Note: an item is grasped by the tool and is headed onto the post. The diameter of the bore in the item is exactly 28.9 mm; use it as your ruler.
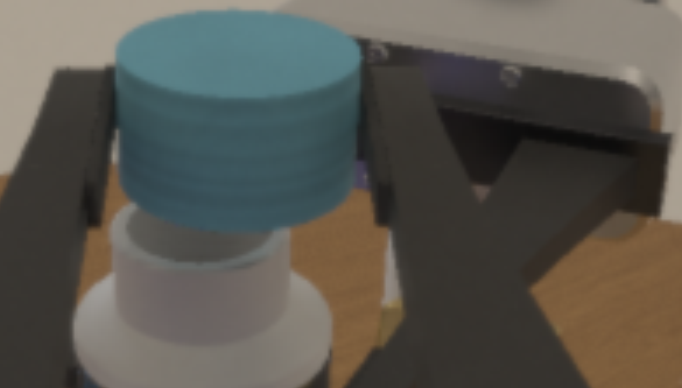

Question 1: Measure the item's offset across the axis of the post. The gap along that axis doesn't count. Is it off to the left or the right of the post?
right
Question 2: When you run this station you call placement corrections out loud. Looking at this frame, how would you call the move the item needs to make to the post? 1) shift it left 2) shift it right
1
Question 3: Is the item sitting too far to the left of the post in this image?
No
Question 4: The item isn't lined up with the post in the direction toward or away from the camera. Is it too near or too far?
Too near
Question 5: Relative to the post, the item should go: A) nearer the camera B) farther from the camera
B
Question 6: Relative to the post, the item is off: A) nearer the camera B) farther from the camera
A
